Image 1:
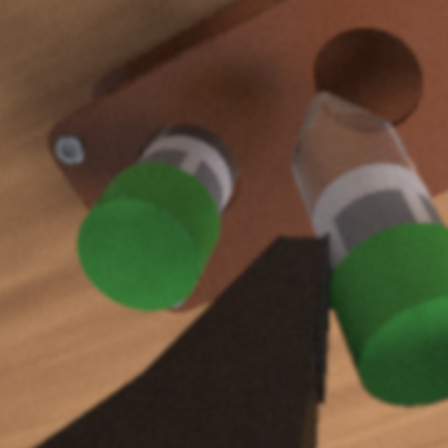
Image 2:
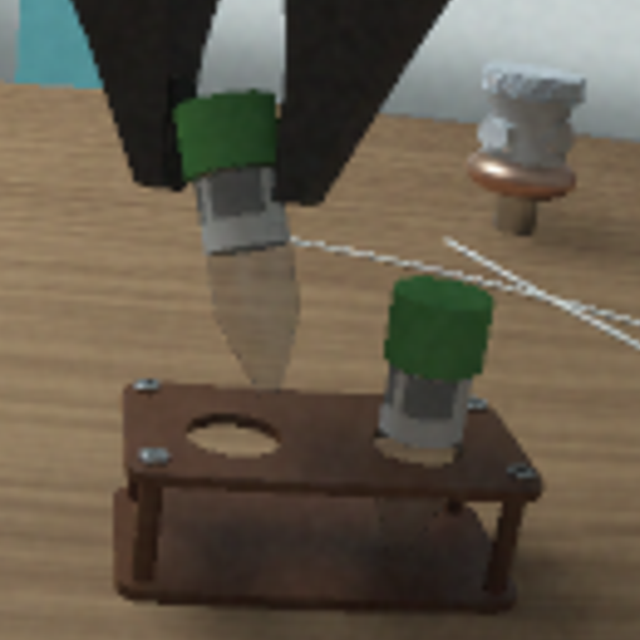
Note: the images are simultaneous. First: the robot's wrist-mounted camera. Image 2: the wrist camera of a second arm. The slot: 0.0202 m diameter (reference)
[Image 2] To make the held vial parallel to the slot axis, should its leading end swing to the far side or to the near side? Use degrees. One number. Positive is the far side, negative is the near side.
21
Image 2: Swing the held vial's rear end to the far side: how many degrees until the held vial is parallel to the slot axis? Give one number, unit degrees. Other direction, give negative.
-21
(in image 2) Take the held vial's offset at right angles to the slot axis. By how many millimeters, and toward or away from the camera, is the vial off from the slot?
2 mm toward the camera.
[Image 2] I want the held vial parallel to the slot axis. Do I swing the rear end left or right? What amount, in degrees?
15 degrees right
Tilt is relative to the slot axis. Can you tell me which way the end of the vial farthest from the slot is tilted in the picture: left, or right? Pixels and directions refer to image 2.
Left
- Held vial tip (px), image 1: [322, 103]
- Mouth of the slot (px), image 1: [366, 81]
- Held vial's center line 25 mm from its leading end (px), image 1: [362, 193]
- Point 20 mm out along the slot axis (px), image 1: [353, 123]
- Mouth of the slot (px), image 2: [234, 433]
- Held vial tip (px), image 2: [269, 393]
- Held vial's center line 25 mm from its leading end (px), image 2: [251, 270]
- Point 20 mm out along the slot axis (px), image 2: [245, 343]
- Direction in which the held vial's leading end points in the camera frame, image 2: [0.14, 0.99, -0.08]
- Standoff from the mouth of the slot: 11 mm
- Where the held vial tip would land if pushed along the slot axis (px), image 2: [263, 441]
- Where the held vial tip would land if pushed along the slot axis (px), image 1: [330, 81]
